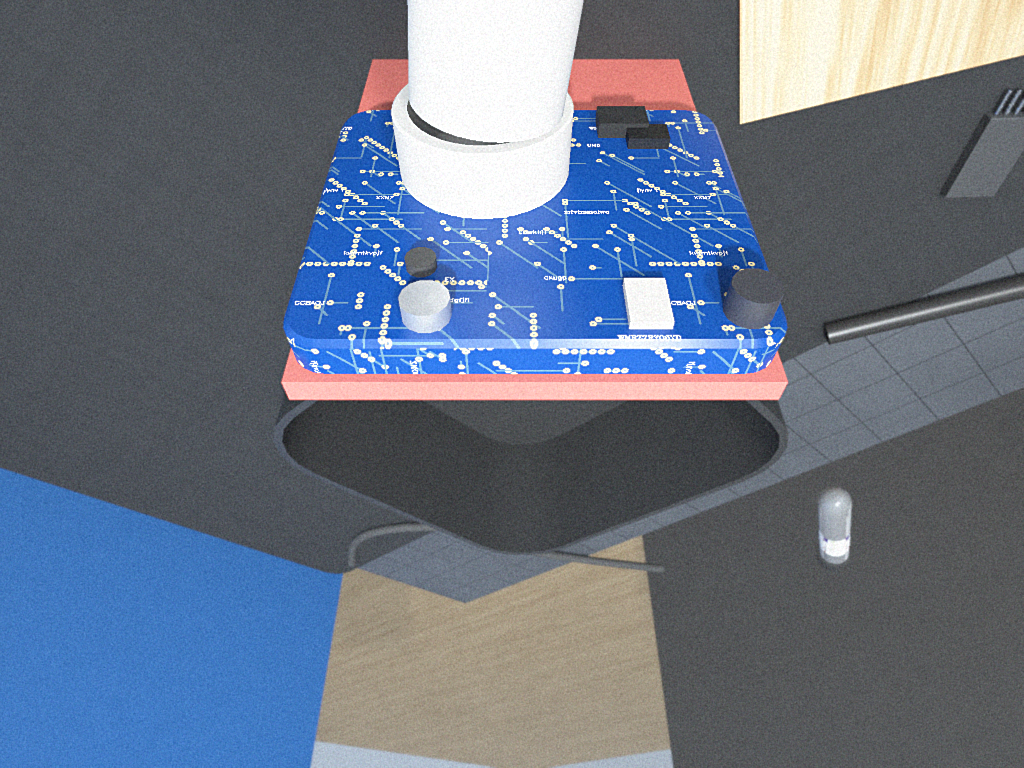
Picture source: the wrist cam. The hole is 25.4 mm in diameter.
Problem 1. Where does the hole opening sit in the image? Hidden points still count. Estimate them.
x=482, y=103
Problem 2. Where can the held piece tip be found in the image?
x=486, y=100
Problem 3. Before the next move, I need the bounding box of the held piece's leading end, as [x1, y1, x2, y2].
[408, 64, 563, 142]
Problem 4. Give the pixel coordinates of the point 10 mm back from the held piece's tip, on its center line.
x=492, y=35
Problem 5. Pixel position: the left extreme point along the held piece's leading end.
x=408, y=93
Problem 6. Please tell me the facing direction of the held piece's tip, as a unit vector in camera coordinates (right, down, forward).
[-0.11, 0.63, 0.77]
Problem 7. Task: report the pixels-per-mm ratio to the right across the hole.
6.0
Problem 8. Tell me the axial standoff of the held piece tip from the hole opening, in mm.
2.4 mm
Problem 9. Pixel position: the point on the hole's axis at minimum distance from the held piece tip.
x=482, y=89
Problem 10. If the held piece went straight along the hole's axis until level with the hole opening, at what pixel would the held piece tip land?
x=487, y=114
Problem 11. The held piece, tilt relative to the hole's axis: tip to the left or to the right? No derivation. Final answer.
Left
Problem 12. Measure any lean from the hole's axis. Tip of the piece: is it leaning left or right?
Left.
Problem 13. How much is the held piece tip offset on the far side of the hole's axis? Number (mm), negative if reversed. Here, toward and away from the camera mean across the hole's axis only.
-3.6
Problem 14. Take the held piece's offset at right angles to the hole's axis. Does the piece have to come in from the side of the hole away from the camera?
No
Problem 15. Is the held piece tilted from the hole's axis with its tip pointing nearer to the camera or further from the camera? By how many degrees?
Nearer, 1°
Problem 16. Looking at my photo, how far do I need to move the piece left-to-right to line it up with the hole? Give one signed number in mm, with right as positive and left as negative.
-0.7 mm
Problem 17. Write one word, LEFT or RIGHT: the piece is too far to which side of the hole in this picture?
RIGHT
